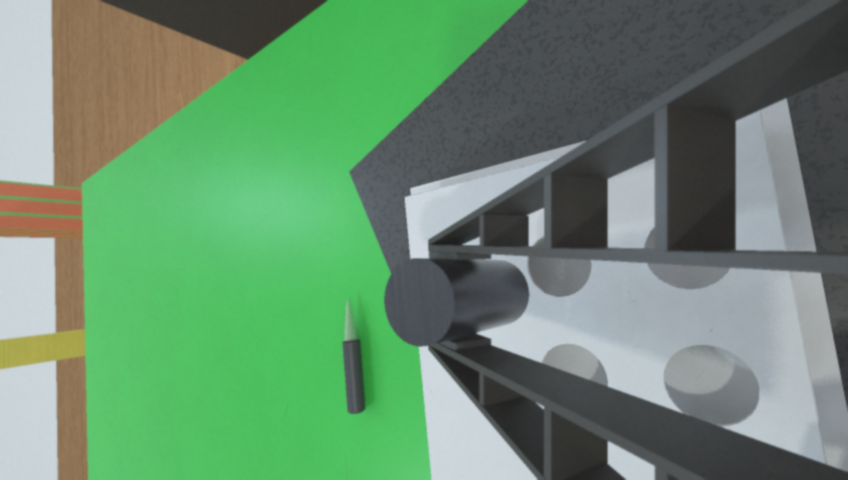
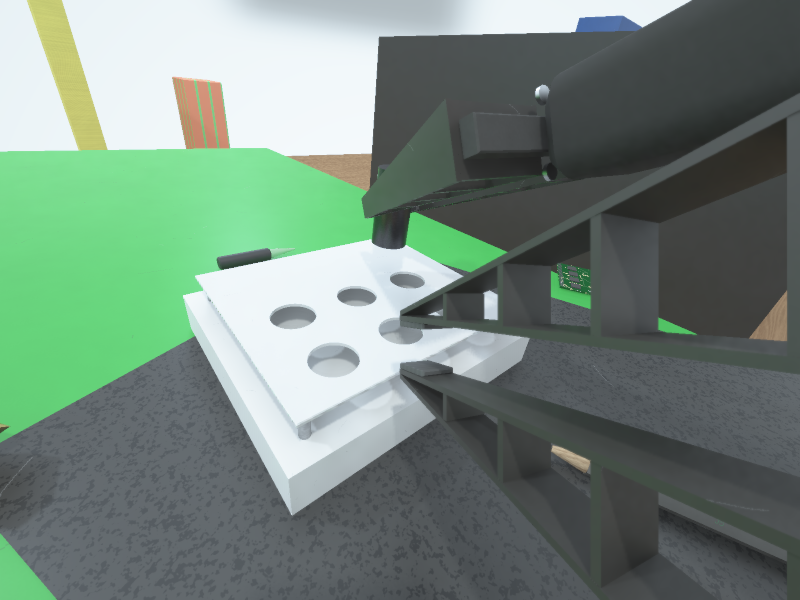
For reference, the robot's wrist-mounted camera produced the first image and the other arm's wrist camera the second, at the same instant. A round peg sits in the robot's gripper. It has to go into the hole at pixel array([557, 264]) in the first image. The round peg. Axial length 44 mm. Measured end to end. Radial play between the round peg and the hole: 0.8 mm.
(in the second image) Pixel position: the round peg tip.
(388, 242)
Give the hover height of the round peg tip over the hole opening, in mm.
22 mm
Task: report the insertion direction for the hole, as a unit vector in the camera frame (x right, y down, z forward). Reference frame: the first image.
[0.59, 0.02, 0.81]
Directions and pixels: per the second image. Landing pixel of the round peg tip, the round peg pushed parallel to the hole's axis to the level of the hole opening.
(385, 273)
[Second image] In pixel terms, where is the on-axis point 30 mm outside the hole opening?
(413, 235)
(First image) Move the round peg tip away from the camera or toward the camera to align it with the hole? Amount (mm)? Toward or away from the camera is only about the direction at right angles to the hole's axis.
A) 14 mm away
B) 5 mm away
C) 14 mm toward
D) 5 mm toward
C
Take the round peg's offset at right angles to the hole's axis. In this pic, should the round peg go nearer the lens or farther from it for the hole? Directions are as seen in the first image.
Nearer
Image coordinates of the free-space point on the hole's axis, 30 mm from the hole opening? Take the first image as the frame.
(524, 267)
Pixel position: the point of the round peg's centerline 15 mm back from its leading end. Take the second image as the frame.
(391, 219)
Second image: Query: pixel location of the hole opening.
(407, 279)
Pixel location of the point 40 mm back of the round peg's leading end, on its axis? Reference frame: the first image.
(427, 300)
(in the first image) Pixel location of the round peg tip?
(498, 292)
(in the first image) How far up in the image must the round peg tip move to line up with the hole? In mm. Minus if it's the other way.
7
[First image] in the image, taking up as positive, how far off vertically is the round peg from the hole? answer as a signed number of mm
-7 mm
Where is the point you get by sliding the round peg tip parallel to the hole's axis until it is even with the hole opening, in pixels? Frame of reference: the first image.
(524, 287)
